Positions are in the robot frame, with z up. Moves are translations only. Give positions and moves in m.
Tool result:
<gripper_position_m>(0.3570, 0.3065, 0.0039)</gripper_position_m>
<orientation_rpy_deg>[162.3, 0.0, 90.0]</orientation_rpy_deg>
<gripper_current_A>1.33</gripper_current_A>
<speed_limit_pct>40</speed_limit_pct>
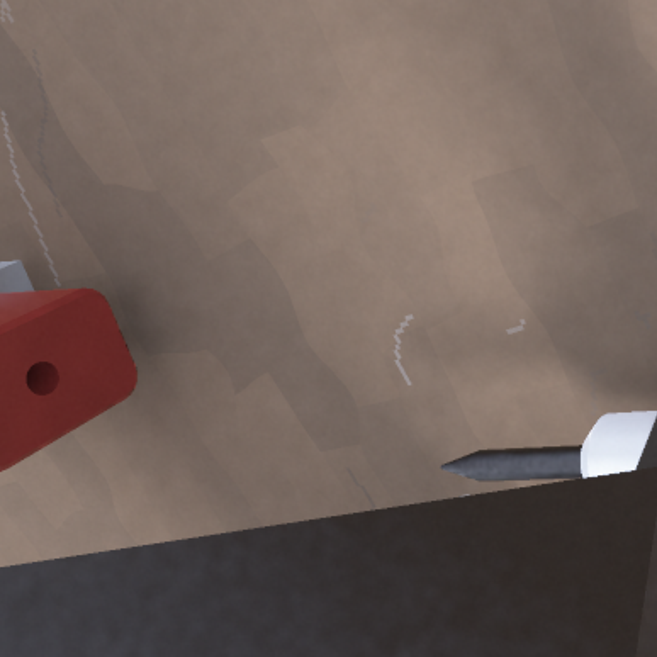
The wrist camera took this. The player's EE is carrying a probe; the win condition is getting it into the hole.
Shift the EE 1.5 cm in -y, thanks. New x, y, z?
(0.3570, 0.2915, 0.0039)
